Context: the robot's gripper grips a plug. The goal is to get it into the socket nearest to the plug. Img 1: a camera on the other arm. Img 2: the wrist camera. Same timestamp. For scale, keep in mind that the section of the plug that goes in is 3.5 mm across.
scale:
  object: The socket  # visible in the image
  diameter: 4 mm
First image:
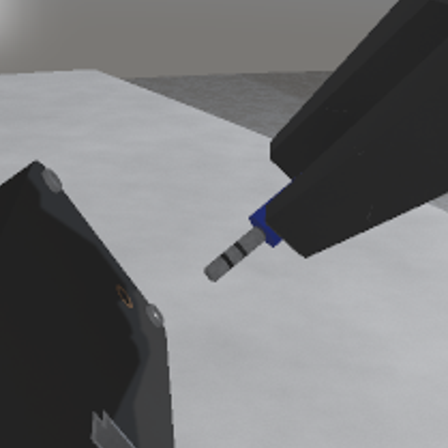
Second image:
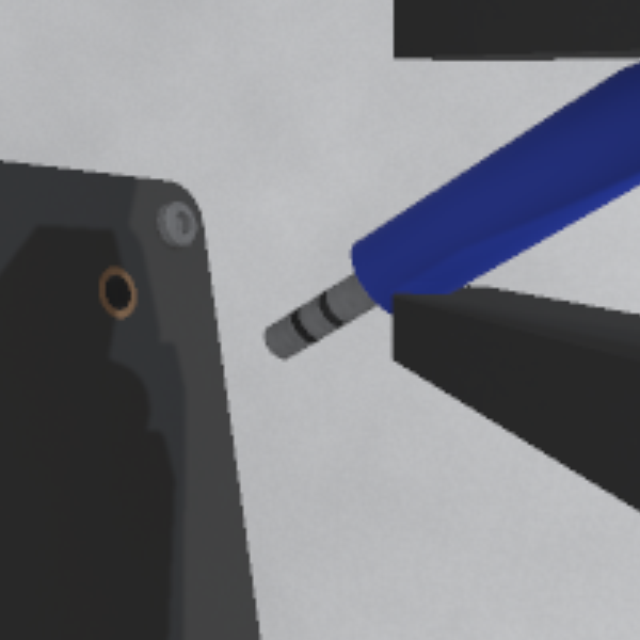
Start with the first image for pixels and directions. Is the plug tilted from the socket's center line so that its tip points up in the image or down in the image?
Down
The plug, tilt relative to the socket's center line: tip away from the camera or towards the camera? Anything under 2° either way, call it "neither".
Towards
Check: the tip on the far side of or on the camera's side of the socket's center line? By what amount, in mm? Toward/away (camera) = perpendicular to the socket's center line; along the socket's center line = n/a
Camera's side, 6.1 mm
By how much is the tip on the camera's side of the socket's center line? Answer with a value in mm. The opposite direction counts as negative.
+6.1
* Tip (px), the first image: [208, 276]
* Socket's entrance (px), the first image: [124, 296]
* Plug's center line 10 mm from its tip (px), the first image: [246, 244]
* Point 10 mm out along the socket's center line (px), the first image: [164, 270]
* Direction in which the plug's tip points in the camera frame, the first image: [-0.78, 0.62, -0.12]
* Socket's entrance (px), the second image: [117, 292]
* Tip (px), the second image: [274, 345]
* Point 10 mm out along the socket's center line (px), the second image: [183, 278]
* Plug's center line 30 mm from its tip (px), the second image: [532, 187]
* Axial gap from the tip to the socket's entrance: 17.8 mm
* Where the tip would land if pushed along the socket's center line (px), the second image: [146, 362]
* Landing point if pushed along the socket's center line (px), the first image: [133, 324]
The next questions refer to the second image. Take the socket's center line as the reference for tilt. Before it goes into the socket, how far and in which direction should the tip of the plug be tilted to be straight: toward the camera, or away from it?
2.4° away from the camera
